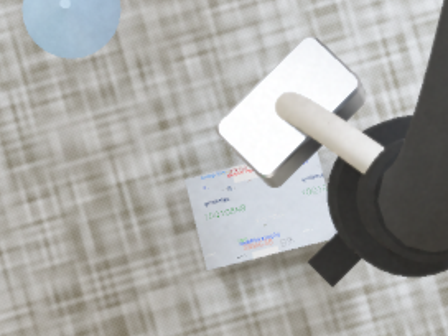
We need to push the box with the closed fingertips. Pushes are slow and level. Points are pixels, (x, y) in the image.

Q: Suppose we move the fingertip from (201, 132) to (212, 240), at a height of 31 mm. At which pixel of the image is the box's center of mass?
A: (263, 209)

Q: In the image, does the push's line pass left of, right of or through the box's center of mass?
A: Left of it

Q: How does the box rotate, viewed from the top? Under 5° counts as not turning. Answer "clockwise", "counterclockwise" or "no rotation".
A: counterclockwise
